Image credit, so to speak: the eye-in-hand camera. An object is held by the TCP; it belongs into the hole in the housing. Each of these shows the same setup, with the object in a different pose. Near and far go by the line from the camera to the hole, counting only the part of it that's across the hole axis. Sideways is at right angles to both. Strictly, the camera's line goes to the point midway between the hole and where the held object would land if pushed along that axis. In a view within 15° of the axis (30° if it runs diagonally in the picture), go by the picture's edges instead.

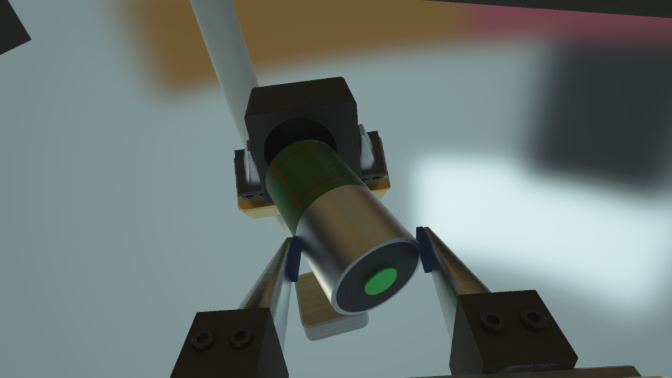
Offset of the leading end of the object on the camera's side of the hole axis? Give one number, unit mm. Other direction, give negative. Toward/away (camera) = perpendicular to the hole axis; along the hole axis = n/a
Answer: -2
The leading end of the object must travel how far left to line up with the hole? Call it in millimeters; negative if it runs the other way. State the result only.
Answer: 0
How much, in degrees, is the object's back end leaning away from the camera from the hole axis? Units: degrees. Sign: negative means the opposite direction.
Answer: 5.7
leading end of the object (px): [302, 173]
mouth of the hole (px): [300, 152]
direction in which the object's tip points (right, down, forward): [-0.46, -0.56, 0.69]

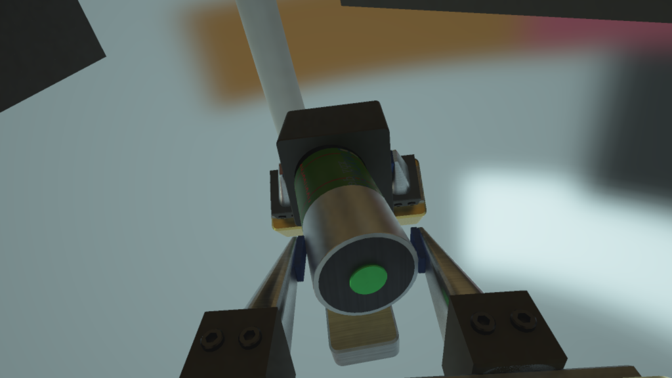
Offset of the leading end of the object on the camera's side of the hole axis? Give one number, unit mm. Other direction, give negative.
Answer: 0
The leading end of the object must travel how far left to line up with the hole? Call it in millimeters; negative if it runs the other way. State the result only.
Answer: 0
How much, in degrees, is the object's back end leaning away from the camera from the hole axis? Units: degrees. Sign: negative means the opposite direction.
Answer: -2.2
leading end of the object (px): [331, 181]
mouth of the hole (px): [331, 178]
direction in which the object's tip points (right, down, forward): [-0.20, -0.49, 0.85]

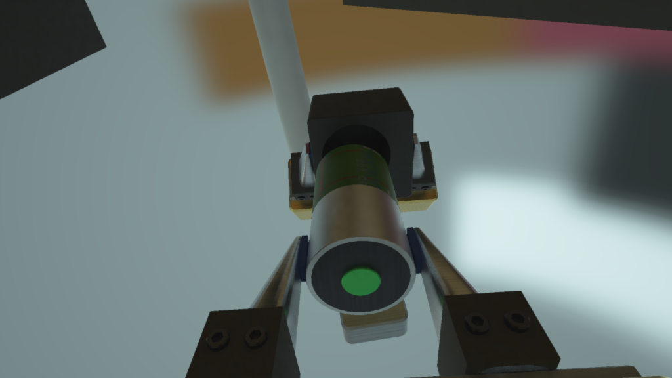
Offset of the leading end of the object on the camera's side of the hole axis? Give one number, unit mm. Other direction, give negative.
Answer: -2
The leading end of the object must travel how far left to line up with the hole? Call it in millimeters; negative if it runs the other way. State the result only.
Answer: -3
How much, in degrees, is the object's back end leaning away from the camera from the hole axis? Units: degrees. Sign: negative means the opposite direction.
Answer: 0.0
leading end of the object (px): [352, 177]
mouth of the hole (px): [356, 157]
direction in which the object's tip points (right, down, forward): [-0.01, -0.52, 0.85]

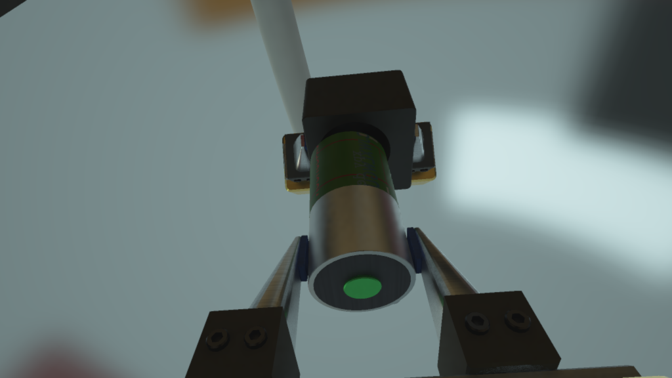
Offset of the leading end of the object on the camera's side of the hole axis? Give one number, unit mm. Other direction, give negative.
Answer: 3
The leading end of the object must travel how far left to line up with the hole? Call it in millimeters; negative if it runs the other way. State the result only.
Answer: -3
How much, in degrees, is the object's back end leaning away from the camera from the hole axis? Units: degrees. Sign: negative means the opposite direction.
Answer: -0.9
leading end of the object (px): [348, 163]
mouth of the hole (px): [354, 153]
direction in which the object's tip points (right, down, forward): [-0.05, -0.66, 0.75]

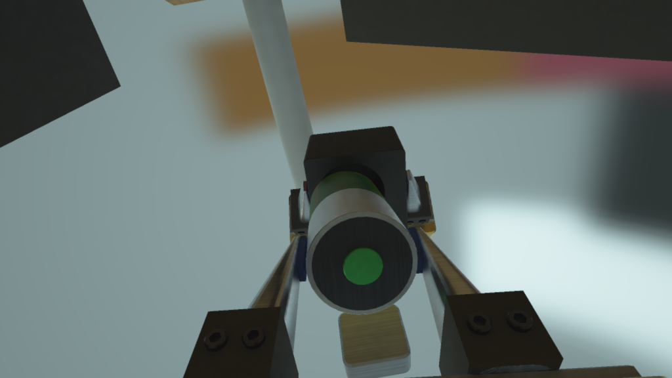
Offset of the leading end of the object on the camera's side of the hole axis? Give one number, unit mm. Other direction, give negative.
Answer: 2
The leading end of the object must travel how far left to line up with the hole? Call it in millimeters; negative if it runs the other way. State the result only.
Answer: -3
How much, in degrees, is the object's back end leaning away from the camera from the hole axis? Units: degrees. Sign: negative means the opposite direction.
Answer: -13.1
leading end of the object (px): [345, 206]
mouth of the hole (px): [351, 194]
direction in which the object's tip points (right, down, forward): [-0.06, -0.23, 0.97]

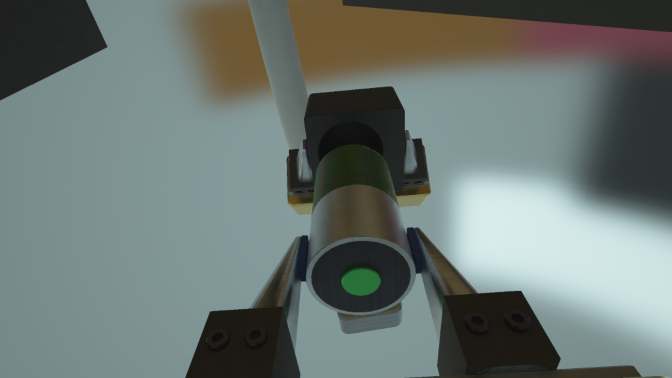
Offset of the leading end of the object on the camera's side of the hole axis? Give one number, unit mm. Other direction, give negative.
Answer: 0
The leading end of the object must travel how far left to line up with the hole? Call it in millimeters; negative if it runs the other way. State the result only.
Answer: 0
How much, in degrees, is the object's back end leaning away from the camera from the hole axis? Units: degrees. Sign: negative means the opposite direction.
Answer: 0.0
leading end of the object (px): [352, 177]
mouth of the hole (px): [350, 152]
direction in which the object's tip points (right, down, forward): [-0.01, -0.52, 0.85]

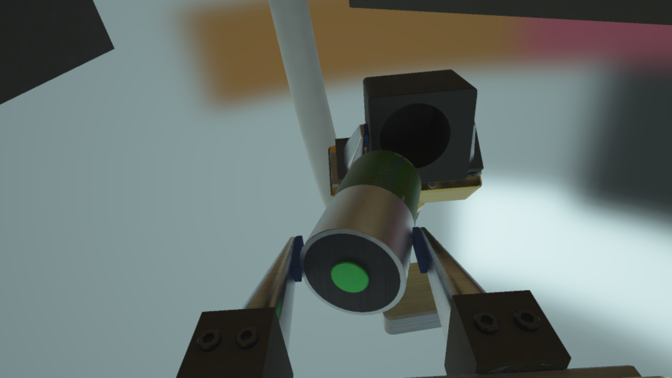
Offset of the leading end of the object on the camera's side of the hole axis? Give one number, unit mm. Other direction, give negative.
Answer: -7
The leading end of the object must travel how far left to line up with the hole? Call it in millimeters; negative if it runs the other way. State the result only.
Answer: -20
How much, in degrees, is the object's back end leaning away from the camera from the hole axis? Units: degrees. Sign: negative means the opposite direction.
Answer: -8.6
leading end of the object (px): [383, 184]
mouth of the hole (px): [414, 137]
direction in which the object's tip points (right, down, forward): [0.27, -0.45, 0.85]

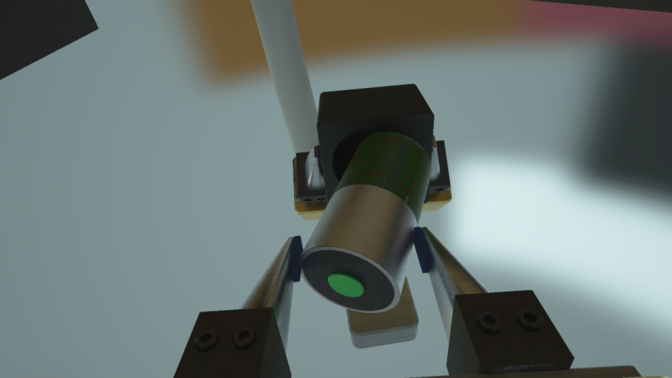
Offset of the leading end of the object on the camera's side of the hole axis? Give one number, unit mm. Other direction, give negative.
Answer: 0
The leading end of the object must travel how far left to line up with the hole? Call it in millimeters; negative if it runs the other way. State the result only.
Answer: 9
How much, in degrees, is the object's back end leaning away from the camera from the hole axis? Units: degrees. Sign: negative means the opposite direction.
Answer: 3.1
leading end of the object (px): [392, 164]
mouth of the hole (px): [369, 162]
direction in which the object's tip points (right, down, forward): [0.34, -0.64, 0.69]
